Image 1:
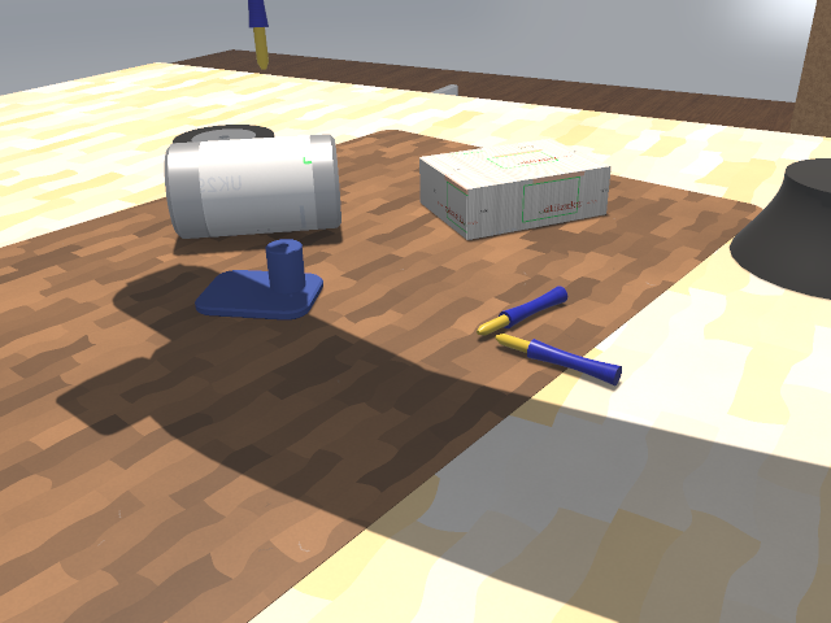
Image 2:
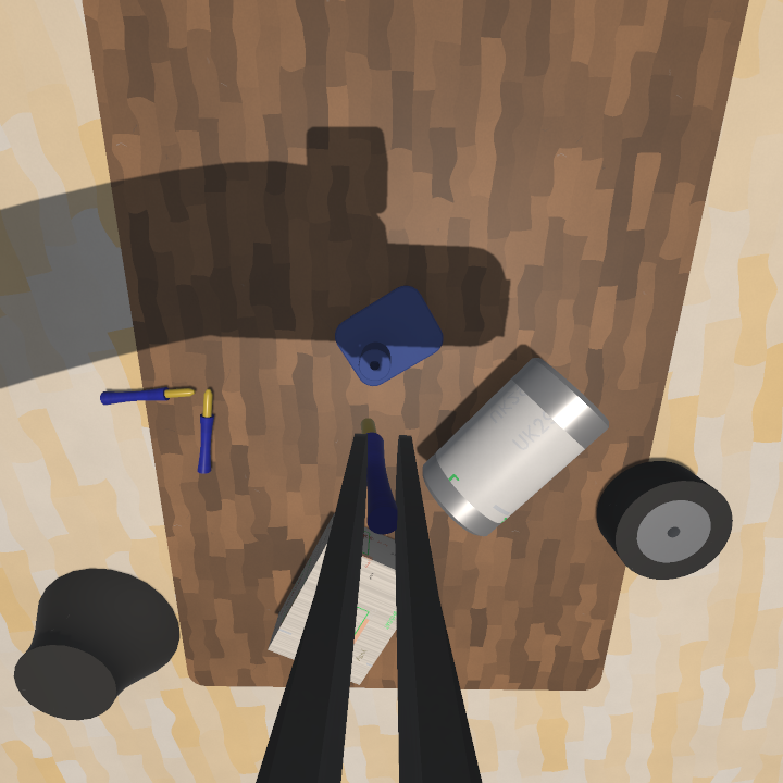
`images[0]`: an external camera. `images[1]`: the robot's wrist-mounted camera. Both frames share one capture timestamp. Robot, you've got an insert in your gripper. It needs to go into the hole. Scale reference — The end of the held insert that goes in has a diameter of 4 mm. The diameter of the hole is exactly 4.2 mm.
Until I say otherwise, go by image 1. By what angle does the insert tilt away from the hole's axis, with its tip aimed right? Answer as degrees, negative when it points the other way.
0

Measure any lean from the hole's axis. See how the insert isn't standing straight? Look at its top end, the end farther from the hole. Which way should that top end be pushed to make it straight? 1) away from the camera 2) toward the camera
2
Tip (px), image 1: (263, 69)
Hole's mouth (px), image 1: (283, 245)
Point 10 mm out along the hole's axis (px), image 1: (280, 221)
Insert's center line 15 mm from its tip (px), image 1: (258, 22)
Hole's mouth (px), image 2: (374, 365)
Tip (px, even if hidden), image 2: (367, 420)
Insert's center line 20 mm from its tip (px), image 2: (373, 457)
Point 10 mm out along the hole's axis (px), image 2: (373, 371)
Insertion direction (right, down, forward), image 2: [0.00, -0.30, 0.95]
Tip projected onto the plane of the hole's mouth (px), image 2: (374, 365)
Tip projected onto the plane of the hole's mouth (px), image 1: (283, 245)

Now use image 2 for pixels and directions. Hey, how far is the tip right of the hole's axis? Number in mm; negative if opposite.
0

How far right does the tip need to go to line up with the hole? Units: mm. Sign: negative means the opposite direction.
0
